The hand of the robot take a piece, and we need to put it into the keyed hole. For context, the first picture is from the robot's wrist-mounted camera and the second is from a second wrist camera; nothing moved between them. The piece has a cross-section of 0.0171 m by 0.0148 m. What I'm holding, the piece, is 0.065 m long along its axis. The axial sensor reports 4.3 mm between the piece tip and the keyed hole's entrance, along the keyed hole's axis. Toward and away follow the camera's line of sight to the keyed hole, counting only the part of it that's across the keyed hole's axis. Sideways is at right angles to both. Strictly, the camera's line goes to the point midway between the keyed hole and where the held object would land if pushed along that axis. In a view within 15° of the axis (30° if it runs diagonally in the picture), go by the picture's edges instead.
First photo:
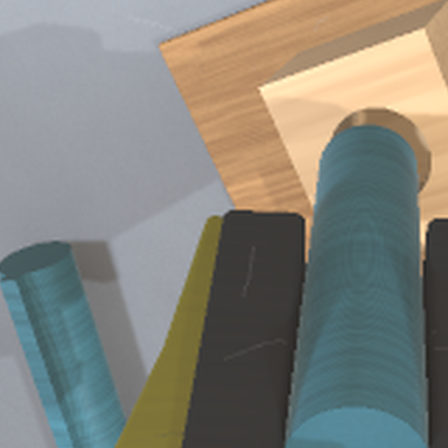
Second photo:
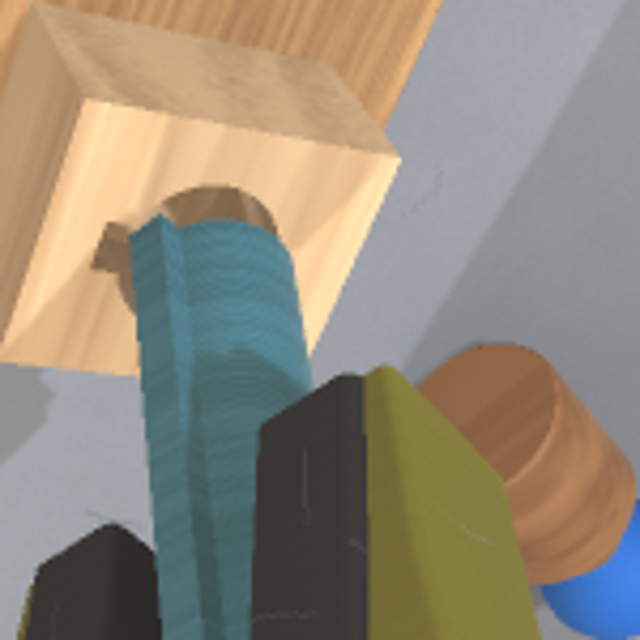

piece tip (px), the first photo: [368, 169]
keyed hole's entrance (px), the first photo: [379, 158]
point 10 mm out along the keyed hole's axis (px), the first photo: [361, 183]
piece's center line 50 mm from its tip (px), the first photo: [359, 373]
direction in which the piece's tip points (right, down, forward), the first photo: [0.04, -0.54, 0.84]
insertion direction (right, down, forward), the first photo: [0.30, -0.46, 0.83]
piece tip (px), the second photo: [215, 280]
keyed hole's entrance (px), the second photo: [198, 260]
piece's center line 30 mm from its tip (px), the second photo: [247, 534]
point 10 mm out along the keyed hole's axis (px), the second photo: [233, 321]
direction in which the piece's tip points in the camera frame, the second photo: [-0.09, -0.79, 0.60]
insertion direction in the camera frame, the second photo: [-0.32, -0.67, 0.67]
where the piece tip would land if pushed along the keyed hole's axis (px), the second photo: [201, 254]
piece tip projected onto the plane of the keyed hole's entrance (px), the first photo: [376, 159]
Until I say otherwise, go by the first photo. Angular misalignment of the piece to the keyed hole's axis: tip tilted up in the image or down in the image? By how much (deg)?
up, 4 degrees
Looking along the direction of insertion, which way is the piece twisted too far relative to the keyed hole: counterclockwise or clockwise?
clockwise
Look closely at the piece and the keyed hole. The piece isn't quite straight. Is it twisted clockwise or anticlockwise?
clockwise
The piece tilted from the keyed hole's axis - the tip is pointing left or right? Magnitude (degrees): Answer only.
left, 15 degrees
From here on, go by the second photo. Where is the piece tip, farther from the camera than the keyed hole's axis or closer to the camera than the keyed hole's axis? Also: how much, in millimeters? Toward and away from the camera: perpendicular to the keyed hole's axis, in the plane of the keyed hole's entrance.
closer, 0.4 mm
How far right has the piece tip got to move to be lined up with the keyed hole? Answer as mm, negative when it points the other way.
-0.5
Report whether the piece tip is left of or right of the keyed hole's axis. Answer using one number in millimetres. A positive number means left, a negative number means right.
-0.5
